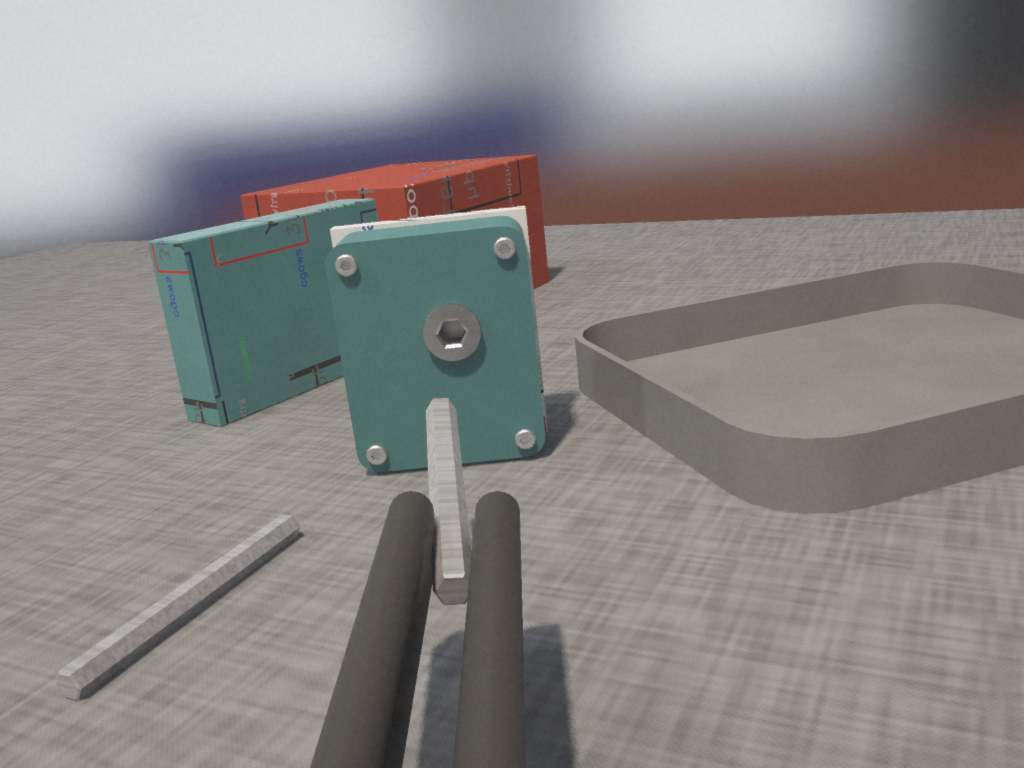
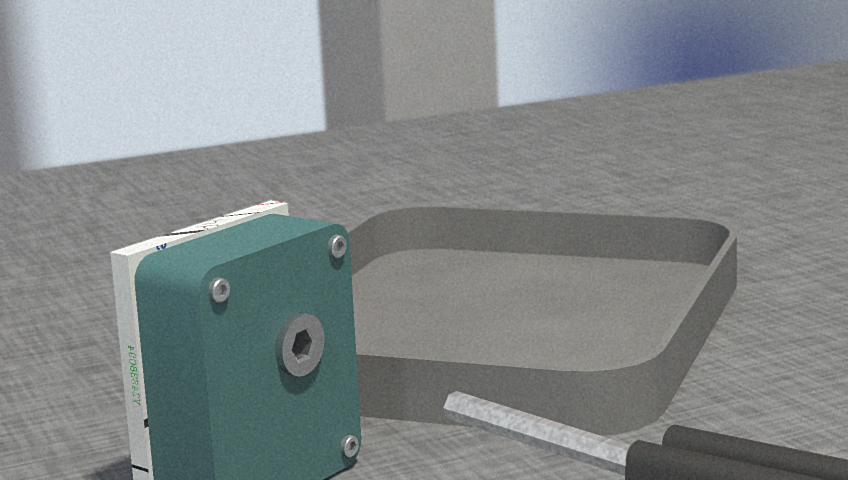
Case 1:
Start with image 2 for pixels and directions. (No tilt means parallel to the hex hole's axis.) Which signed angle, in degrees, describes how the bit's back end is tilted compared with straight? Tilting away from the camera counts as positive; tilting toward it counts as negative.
+6°
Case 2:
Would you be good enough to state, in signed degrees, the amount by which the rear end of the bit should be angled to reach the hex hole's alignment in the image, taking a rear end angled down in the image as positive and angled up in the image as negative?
-4°
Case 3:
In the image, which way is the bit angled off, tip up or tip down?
Tip up
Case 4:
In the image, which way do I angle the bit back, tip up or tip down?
Tip down
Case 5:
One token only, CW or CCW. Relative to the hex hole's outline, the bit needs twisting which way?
CCW
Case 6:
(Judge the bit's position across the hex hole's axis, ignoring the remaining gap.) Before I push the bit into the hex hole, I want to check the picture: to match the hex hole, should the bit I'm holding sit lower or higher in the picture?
higher
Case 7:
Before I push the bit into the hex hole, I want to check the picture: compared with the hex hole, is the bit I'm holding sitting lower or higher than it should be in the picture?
lower
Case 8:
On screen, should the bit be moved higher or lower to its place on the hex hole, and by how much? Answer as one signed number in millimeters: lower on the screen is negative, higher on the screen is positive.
+6 mm
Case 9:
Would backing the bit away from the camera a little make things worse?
Yes
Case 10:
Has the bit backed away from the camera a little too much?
Yes
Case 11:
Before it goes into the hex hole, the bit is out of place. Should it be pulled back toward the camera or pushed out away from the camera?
Pulled back
